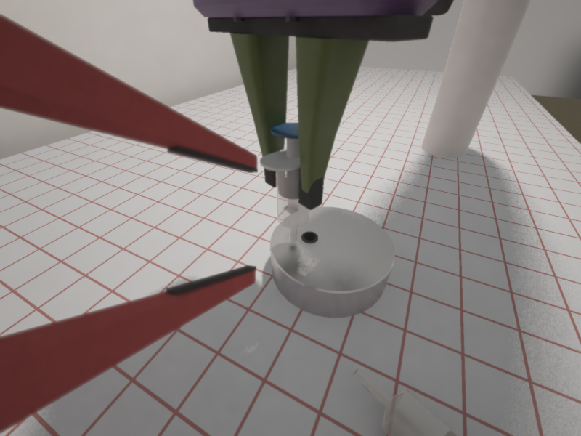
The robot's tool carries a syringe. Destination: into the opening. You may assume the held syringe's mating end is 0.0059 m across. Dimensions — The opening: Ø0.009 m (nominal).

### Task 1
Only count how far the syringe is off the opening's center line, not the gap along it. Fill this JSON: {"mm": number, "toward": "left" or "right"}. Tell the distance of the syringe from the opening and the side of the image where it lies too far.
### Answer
{"mm": 12, "toward": "left"}
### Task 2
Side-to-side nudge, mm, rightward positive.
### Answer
12 mm
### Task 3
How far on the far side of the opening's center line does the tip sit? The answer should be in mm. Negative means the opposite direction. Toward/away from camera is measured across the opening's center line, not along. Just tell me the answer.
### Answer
-9
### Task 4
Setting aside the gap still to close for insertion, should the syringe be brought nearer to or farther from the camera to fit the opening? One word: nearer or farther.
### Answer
farther
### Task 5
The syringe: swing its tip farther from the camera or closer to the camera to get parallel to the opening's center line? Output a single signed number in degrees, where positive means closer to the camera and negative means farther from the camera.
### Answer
-3.0
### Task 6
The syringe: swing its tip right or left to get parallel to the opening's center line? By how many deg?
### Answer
0.0°
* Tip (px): [293, 243]
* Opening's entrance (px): [309, 236]
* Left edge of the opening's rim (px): [303, 236]
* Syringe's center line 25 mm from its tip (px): [293, 214]
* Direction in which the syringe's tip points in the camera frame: [0.00, 0.82, 0.57]
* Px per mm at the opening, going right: 1.4
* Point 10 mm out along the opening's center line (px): [310, 226]
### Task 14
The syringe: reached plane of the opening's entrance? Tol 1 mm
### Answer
Yes
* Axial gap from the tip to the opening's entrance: 0 mm
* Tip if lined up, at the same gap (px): [309, 236]
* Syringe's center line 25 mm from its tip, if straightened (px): [293, 216]
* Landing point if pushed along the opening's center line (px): [293, 244]
